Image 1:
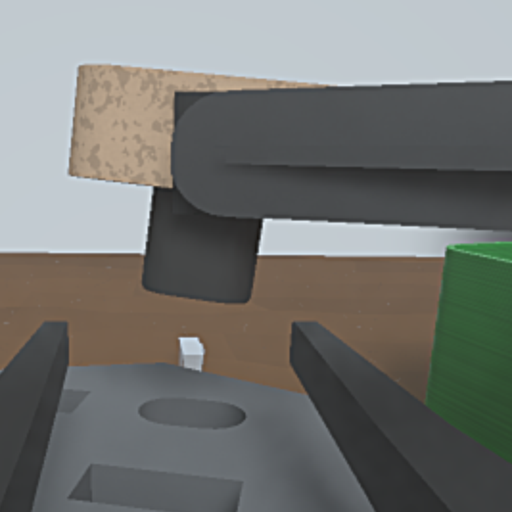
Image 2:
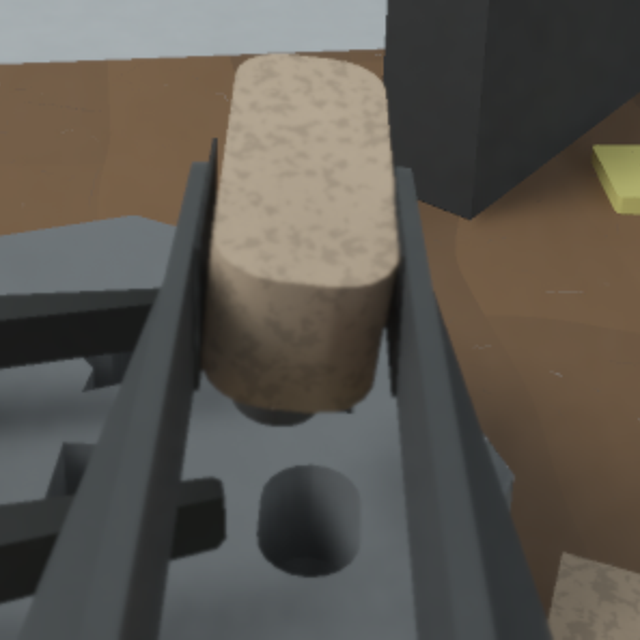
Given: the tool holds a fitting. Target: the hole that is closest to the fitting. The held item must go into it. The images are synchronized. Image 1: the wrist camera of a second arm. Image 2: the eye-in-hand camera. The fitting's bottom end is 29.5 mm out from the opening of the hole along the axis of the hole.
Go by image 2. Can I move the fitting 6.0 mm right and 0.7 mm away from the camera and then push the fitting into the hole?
No. Tilt the fitting's back end 5 degrees left and 6 degrees away from the camera, pivoting on its leading end. Then make that move, and slide it straight in.

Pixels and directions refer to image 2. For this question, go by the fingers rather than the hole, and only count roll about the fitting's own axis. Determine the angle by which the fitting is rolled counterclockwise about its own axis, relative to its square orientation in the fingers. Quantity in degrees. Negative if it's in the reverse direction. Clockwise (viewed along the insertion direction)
0

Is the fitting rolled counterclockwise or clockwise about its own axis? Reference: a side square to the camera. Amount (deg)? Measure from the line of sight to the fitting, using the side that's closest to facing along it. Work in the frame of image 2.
counterclockwise, 4 degrees
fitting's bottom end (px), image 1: x=195, y=294
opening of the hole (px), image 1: x=191, y=412
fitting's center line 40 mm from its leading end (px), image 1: x=222, y=97
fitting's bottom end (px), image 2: x=277, y=374
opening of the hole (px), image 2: x=309, y=517
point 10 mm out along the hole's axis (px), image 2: x=311, y=470
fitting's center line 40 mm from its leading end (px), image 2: x=307, y=165
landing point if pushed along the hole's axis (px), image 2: x=273, y=519
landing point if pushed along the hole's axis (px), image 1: x=191, y=422

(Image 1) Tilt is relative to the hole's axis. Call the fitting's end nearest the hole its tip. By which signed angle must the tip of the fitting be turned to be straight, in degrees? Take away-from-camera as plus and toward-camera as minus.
+5°

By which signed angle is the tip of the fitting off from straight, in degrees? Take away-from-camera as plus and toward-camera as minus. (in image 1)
-5°
